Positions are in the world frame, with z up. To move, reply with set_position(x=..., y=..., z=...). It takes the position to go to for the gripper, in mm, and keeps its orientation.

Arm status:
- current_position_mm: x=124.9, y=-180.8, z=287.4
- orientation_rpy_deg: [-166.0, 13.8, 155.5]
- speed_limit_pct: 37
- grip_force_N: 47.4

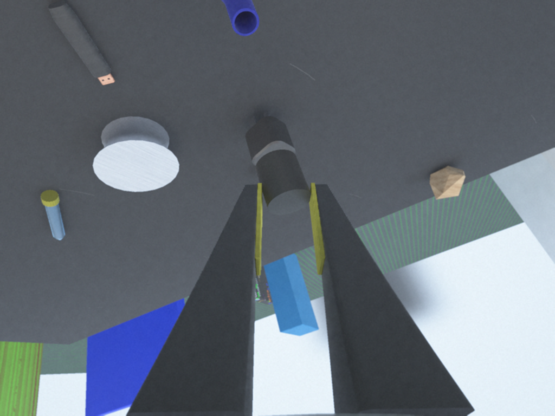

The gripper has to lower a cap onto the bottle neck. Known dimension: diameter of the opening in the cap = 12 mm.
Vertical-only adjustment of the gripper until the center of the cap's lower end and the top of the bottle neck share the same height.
set_position(x=124.9, y=-180.8, z=223.2)

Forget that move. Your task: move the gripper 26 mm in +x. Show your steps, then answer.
Now at x=124.9, y=-180.8, z=287.4
Move by x=26.0, y=0.0, z=0.0
x: 124.9 + 26.0 = 150.9
y: -180.8 + 0.0 = -180.8
z: 287.4 + 0.0 = 287.4
=> set_position(x=150.9, y=-180.8, z=287.4)
